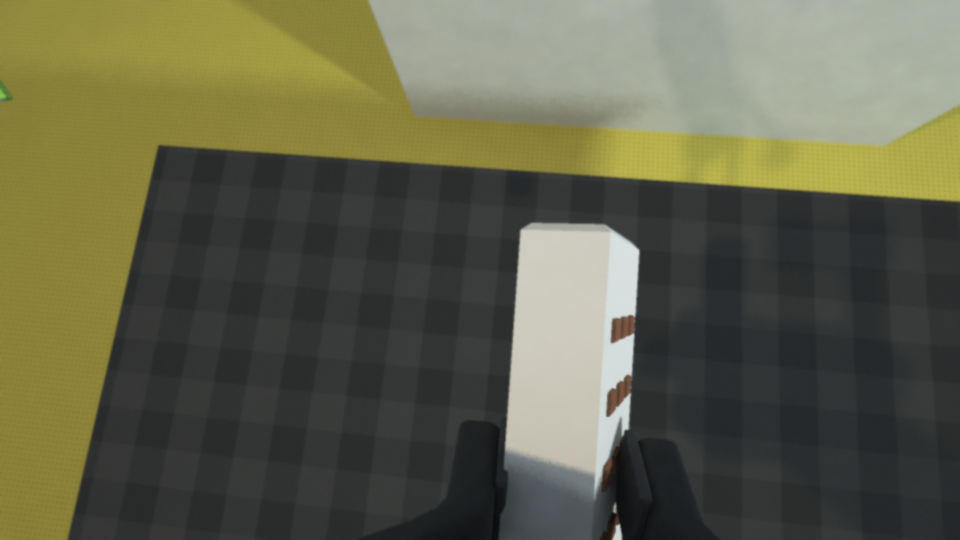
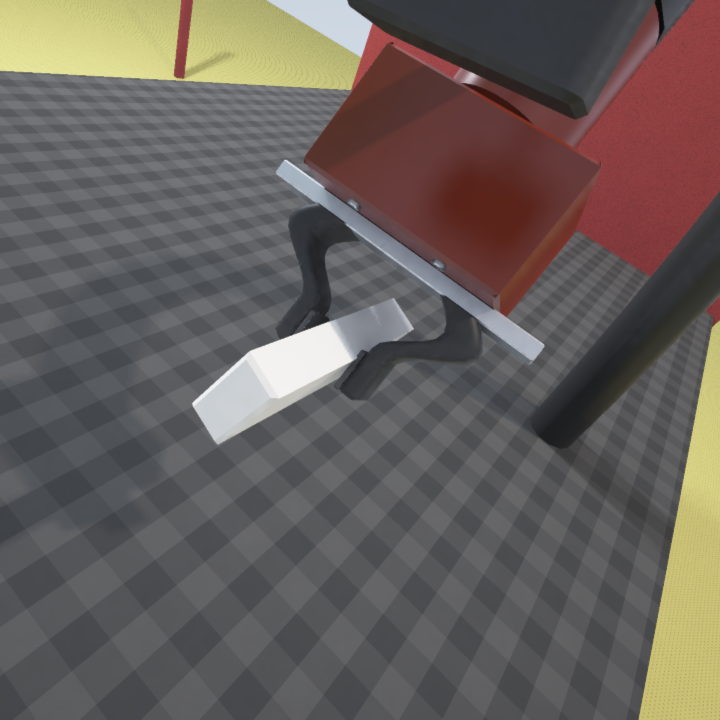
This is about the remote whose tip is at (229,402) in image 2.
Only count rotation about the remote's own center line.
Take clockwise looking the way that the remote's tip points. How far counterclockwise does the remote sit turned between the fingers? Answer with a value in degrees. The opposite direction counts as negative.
21
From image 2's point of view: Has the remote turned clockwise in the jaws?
yes
